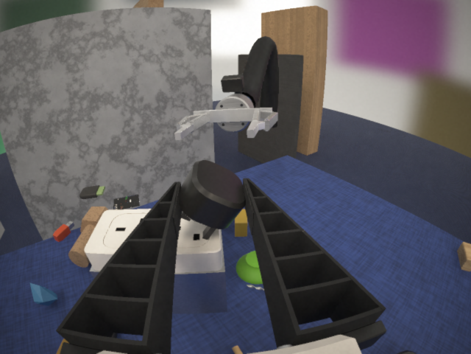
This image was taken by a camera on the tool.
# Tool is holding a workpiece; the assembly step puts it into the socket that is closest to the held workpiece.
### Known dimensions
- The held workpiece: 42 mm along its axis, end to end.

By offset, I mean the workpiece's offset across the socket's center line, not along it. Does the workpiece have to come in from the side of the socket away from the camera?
No
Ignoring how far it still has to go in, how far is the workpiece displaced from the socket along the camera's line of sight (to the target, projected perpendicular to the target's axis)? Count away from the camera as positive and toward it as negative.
-2.6 mm
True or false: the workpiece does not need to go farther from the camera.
False
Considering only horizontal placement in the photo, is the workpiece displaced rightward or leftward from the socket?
It's displaced rightward.
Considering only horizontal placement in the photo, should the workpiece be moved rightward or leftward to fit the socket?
It should be moved leftward.
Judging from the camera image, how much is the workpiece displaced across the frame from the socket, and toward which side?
7.6 mm toward the right
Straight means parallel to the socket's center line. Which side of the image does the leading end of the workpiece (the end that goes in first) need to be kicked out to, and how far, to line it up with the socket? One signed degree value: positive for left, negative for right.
-30°
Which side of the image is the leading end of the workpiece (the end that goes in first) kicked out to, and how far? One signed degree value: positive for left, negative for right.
30°
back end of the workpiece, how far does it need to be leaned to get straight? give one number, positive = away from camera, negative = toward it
+11°
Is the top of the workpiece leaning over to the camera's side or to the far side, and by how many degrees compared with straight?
To the camera's side, 11 degrees.
